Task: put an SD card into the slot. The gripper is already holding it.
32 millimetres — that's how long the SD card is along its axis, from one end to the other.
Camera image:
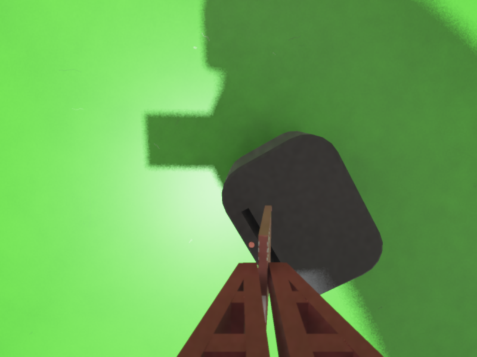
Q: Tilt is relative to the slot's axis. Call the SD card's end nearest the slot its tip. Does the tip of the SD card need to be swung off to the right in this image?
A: No.

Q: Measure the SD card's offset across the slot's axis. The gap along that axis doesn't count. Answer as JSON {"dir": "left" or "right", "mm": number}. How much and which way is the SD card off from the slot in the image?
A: {"dir": "right", "mm": 1.8}

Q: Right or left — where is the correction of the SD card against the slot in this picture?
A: Left

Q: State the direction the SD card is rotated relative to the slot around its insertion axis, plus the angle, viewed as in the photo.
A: clockwise, 30°

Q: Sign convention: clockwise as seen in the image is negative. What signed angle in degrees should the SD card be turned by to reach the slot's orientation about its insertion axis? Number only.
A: 30

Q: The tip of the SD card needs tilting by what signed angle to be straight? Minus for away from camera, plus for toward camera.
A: +6°

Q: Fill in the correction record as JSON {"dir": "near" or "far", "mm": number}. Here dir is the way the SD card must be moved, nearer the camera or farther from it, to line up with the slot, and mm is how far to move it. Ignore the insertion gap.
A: {"dir": "far", "mm": 2.2}

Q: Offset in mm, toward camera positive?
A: 2.2 mm

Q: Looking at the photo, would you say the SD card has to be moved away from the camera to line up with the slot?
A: Yes
